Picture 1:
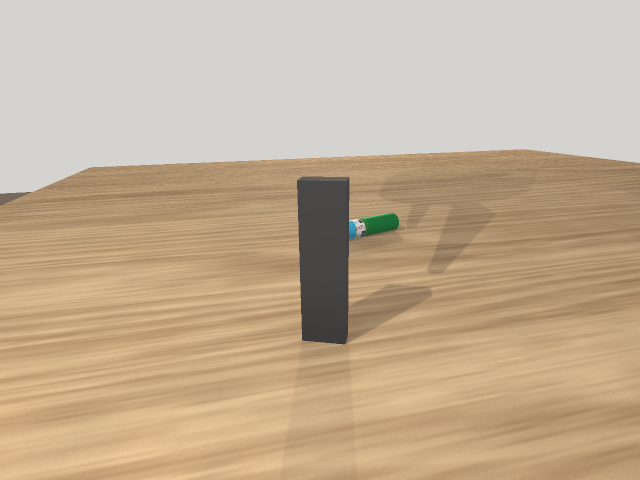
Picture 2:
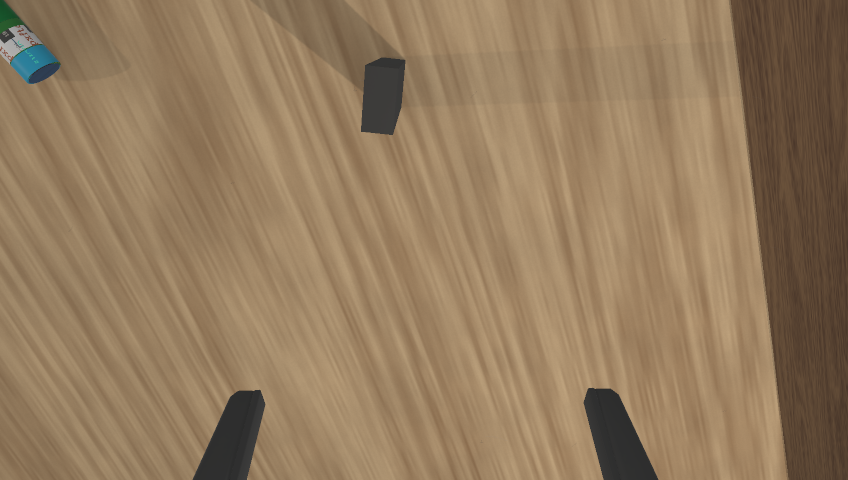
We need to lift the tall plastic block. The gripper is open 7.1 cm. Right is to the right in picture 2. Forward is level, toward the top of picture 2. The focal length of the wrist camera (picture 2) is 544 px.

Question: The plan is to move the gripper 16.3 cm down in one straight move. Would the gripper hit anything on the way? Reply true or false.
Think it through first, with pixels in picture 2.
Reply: Path of the gripper's tip: (424, 395) to (423, 195)
Height above the table: 19.5 cm to 3.2 cm
Nothing is in the way.
Answer: false
